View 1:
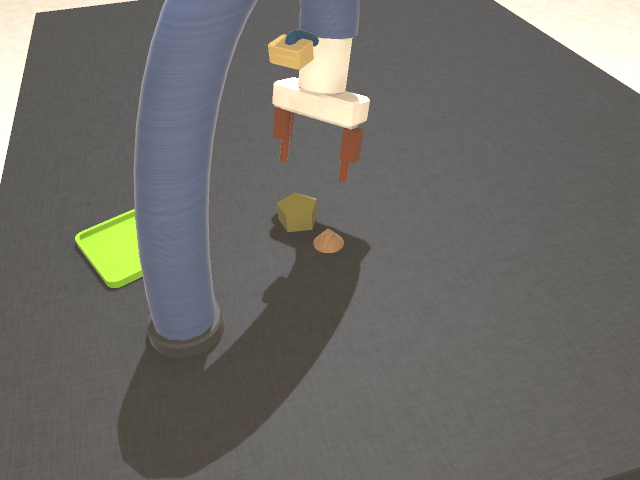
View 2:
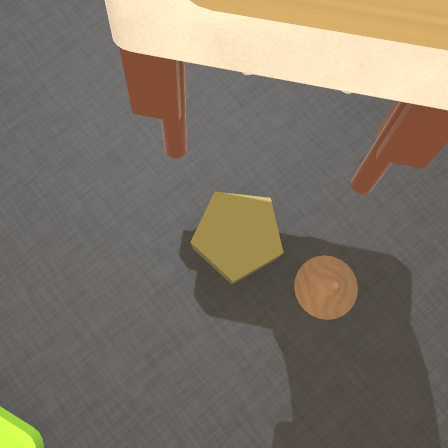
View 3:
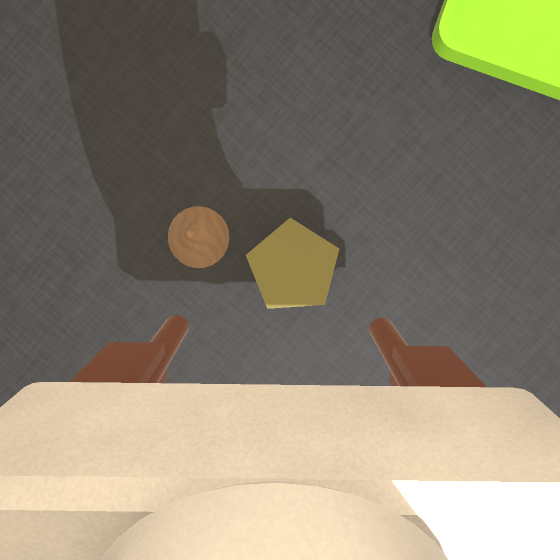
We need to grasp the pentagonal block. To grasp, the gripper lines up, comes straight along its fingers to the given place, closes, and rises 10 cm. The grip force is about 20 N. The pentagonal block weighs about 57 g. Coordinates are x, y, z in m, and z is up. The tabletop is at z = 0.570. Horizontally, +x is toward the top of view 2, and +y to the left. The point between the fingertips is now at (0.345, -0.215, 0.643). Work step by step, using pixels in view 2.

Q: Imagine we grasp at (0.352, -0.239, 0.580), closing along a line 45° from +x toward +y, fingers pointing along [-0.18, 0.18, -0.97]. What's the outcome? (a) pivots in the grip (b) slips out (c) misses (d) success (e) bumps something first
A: Open fingertips: (247, 146) and (340, 235)
Their height above the table: 0.010 m
Way in: clear.
Between the pads: nothing. They close 0.015 m to the side of it.
Answer: c
